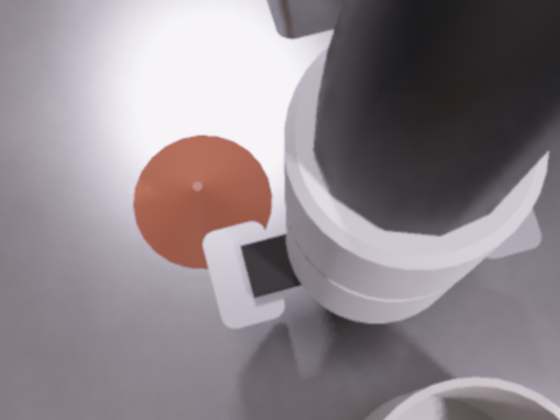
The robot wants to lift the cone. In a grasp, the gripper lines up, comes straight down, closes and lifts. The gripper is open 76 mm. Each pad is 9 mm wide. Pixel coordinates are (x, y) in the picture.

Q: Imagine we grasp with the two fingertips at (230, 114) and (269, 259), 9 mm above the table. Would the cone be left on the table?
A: Yes.
